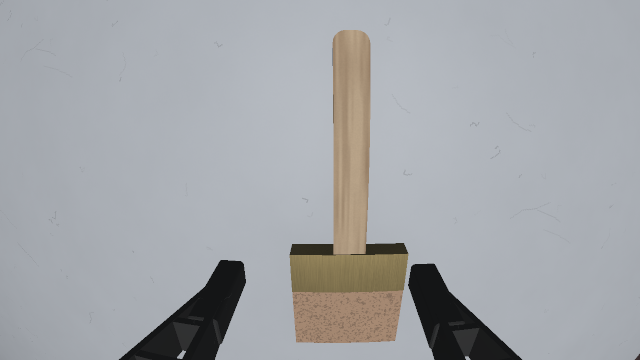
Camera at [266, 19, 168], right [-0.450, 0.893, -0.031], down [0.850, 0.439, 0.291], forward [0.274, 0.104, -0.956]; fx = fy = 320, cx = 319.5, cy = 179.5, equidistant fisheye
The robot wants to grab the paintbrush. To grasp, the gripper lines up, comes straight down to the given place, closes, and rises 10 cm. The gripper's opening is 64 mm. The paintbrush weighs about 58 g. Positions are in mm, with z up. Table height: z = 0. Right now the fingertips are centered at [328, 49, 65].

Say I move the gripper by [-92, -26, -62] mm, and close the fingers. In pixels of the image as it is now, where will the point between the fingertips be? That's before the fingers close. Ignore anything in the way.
[364, 39]

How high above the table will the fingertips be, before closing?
3 mm

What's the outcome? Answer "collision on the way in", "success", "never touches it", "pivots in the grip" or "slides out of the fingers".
success

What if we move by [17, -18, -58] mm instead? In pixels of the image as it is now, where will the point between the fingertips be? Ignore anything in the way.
[286, 226]

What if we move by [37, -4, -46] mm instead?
[290, 274]

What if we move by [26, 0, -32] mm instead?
[304, 278]

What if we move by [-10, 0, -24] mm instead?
[338, 228]
